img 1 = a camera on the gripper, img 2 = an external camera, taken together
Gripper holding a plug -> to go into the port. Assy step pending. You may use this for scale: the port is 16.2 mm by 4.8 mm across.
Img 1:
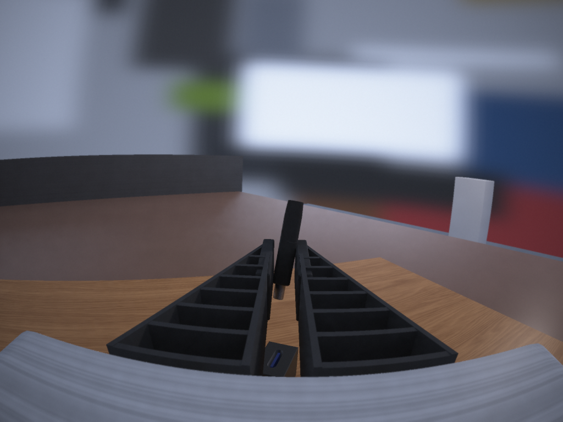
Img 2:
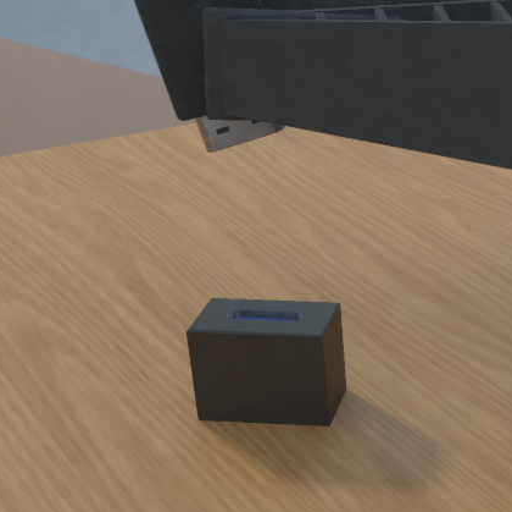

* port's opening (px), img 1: [275, 358]
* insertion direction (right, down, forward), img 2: [0.01, 0.87, 0.49]

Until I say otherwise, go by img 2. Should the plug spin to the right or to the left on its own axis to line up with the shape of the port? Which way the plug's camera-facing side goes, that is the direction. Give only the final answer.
left
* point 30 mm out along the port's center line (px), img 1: [277, 309]
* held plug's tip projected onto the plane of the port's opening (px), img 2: [264, 315]
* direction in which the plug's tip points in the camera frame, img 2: [0.26, 0.88, 0.40]

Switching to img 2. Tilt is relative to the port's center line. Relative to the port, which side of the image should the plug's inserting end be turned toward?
Left

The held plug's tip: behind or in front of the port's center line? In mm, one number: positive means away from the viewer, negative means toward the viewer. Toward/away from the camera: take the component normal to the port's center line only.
0.0

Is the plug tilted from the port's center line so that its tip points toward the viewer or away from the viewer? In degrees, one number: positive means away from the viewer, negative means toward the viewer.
-8
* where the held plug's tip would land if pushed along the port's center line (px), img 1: [275, 358]
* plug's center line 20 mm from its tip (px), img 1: [285, 254]
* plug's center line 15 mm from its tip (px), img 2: [220, 64]
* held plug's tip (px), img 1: [278, 295]
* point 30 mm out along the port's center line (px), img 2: [250, 176]
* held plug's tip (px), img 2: [246, 140]
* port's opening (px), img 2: [264, 315]

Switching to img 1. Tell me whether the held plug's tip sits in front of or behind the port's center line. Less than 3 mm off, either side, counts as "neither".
neither
